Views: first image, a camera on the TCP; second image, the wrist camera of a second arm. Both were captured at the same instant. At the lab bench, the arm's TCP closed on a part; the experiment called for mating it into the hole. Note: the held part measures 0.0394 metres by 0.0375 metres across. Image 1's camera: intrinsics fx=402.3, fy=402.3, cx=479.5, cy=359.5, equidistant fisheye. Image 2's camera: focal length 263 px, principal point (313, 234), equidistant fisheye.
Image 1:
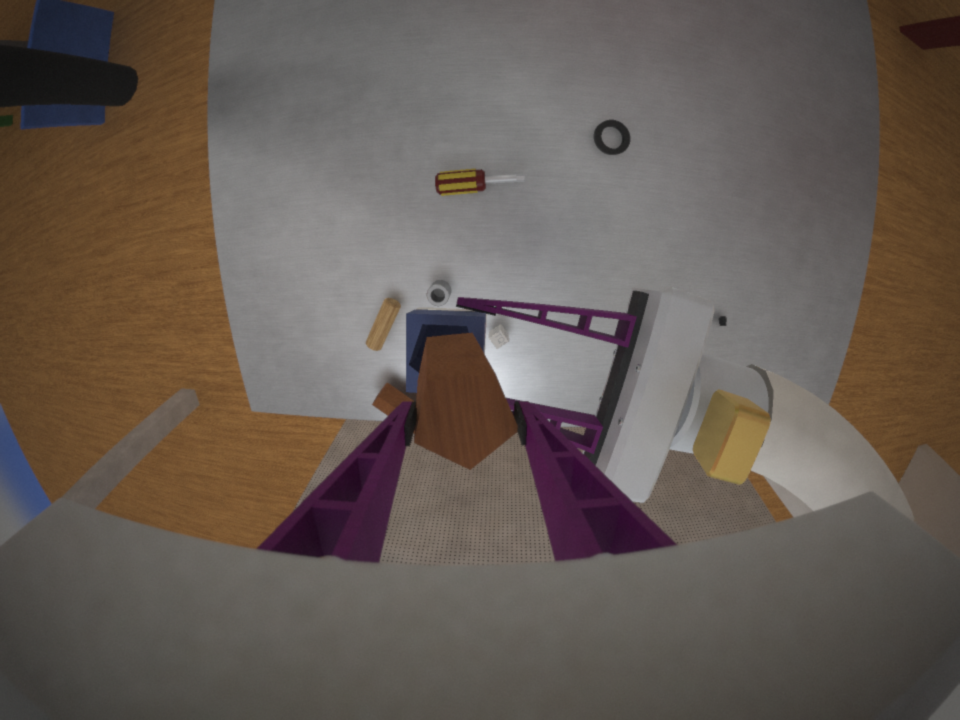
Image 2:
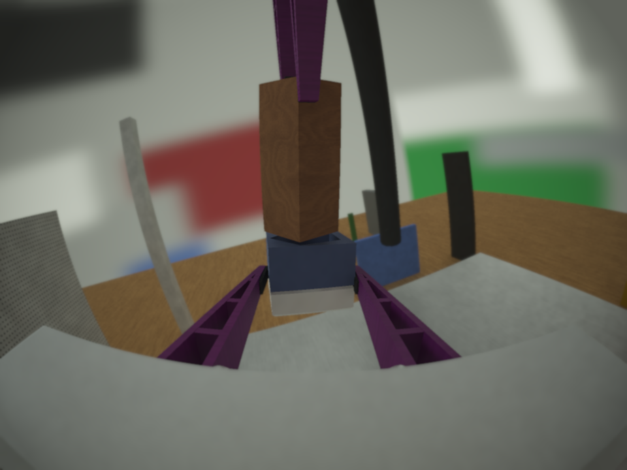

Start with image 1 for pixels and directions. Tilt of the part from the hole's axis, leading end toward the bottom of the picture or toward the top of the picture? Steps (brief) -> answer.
Leading end at (452, 365)
50 mm back along its center line: (459, 396)
If it were straight, that would be at (438, 392)
The difference has a component of 4.5 px toward the bottom of the picture
At about 2.26 px/mm, that's 4.5 / 2.26 = 2.0 mm
Its rear end leans asin(2.0 / 50) = 2° that way, so its leading end points toward the top of the picture
Answer: up
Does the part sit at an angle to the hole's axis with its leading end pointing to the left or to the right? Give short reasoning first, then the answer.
Leading end at (452, 365)
50 mm back along its center line: (459, 396)
If it were straight, that would be at (438, 392)
The difference has a component of 21.2 px to the right
At about 2.35 px/mm, that's 21.2 / 2.35 = 9.0 mm
Its rear end leans asin(9.0 / 50) = 10° that way, so its leading end points to the left
Answer: left
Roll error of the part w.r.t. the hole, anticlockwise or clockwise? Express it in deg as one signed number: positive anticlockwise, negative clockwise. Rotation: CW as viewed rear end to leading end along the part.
7
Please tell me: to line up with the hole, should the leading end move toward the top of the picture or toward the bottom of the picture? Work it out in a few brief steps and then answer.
Leading end at (452, 365), hole at (443, 355)
Gap along the axis ≈ 6.8 mm
Pushed straight in, it lands at (453, 362)
Its miss has a component of 6.8 px toward the bottom of the picture
Scale that way ≈ 1.76 px/mm
Offset = 6.8 / 1.76 = 3.9 mm
Answer: up
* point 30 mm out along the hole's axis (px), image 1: (435, 368)
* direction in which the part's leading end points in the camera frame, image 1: [-0.13, -0.26, 0.96]
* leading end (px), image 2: (301, 227)
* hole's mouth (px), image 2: (306, 236)
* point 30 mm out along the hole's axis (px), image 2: (305, 184)
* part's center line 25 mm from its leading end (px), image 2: (300, 182)
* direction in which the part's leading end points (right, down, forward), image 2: [0.00, 0.93, 0.38]
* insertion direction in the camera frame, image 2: [0.00, 0.98, 0.20]
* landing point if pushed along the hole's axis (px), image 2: (301, 239)
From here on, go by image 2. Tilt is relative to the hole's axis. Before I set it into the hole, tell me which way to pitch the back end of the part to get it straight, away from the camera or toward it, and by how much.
Away from the camera by 11°
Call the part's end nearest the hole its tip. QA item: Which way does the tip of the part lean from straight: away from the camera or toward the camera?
The tip leans 11° away from the camera.
